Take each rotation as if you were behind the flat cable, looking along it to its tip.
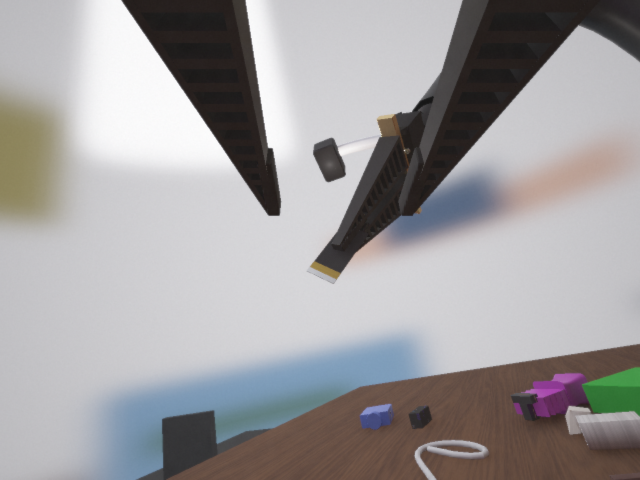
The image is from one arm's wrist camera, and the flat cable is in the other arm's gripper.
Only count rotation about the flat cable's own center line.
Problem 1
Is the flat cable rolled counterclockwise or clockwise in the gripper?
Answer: counterclockwise
